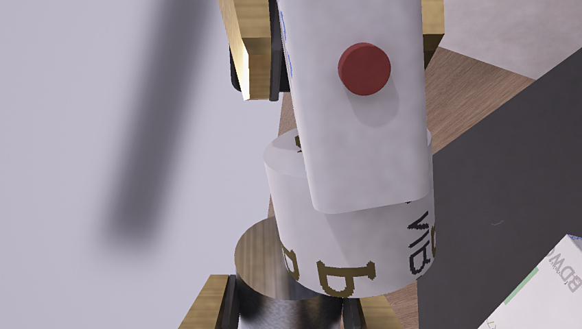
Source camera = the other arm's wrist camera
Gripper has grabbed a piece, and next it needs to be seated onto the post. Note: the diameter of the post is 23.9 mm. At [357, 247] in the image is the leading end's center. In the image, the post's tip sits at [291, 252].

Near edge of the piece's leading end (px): [356, 299]

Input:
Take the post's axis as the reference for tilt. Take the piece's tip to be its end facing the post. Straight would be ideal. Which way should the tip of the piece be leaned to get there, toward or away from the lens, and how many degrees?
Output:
Away from the lens, 11°

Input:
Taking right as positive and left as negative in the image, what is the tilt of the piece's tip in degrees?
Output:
11°

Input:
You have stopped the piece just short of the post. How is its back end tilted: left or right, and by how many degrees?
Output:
Left, 11°

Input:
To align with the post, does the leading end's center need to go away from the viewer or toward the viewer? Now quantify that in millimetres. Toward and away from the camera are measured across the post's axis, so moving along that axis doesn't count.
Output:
Away, 3.4 mm

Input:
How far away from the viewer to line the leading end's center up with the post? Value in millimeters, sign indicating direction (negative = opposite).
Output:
3.4
